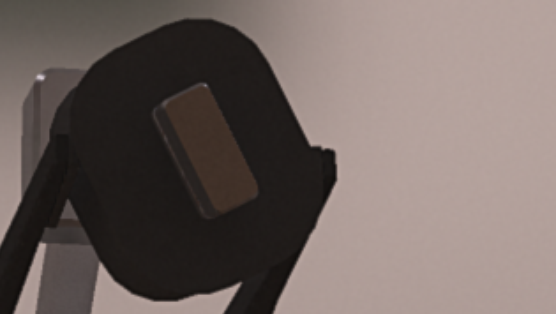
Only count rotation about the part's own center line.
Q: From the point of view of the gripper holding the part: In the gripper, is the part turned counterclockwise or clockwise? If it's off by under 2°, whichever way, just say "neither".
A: clockwise
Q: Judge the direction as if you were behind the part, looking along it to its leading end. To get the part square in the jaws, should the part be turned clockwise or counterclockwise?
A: counterclockwise
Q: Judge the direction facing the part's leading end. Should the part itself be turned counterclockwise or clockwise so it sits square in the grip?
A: clockwise
